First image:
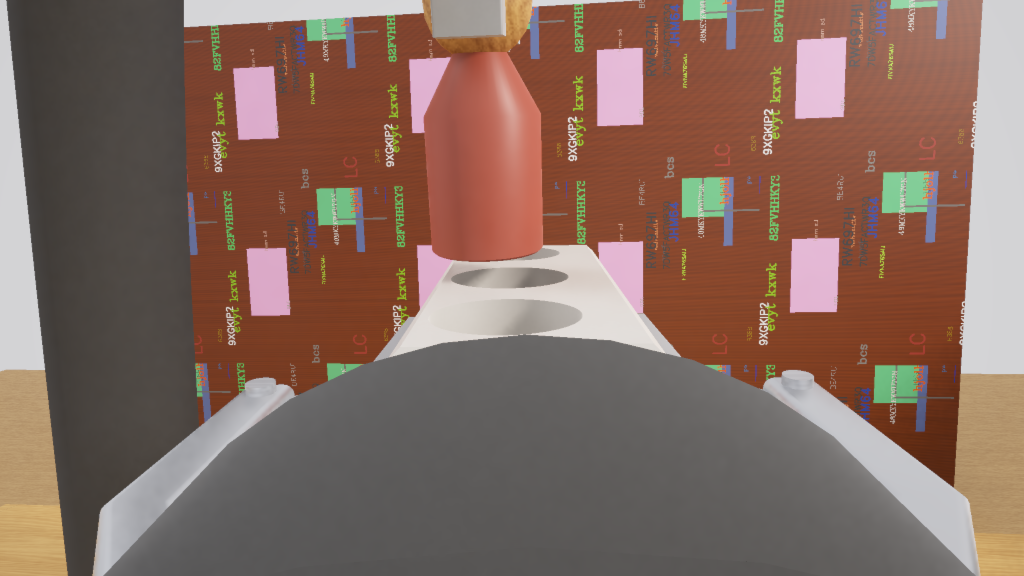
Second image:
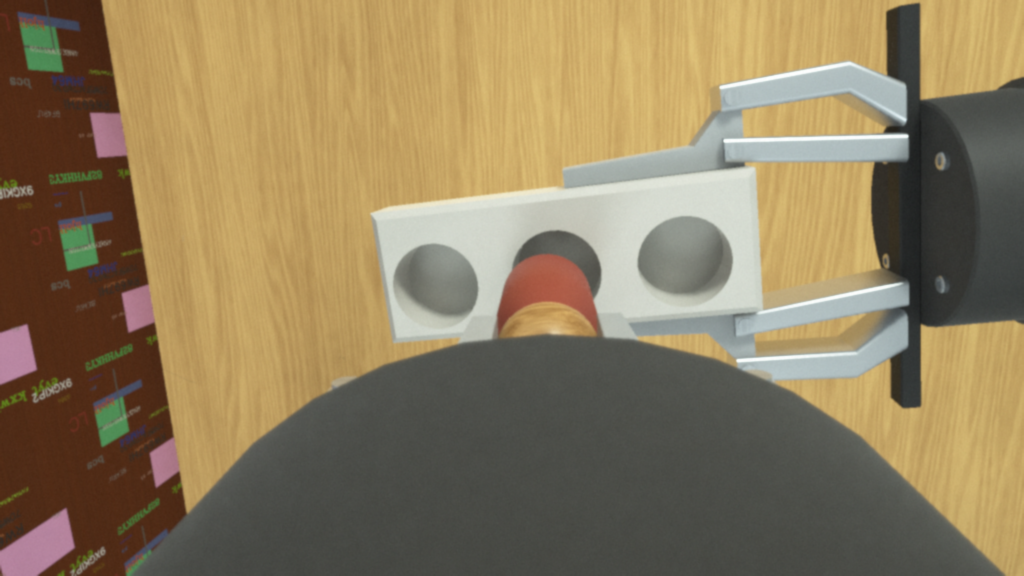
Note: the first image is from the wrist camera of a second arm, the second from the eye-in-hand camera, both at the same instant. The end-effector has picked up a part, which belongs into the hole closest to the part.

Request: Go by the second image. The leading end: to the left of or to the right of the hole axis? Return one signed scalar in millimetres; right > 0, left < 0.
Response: -2.3
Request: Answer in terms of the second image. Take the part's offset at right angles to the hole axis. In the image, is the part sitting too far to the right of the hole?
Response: No
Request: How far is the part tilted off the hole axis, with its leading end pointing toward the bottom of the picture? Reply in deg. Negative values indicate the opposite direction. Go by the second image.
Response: 0.2
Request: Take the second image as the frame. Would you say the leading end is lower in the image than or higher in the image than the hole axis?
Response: lower
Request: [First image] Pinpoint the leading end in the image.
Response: (487, 248)
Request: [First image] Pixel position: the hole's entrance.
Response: (509, 277)
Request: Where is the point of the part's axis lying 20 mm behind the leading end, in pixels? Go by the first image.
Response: (484, 161)
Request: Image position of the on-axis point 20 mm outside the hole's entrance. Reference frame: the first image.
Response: (507, 189)
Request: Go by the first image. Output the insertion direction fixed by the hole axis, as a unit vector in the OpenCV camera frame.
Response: [0.02, 0.98, 0.19]
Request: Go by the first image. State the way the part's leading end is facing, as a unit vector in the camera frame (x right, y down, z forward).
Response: [0.03, 0.96, 0.29]
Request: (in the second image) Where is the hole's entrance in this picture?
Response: (556, 274)
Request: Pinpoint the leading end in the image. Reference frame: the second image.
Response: (546, 297)
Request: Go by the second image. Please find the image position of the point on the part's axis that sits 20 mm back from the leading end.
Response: (546, 315)
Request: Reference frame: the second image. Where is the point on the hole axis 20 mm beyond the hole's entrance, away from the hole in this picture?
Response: (550, 290)
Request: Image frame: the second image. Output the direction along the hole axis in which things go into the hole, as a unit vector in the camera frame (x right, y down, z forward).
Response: [0.14, -0.23, 0.96]
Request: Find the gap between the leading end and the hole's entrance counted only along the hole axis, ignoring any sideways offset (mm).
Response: 6.2
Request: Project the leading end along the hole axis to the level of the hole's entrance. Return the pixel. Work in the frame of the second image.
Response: (548, 292)
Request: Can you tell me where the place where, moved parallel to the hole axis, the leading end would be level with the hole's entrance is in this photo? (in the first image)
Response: (488, 275)
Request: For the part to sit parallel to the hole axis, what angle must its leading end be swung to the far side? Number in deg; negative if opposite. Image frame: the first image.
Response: -5.4
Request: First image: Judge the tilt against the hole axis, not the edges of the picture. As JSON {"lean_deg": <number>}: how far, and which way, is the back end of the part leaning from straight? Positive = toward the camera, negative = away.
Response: {"lean_deg": 5.4}
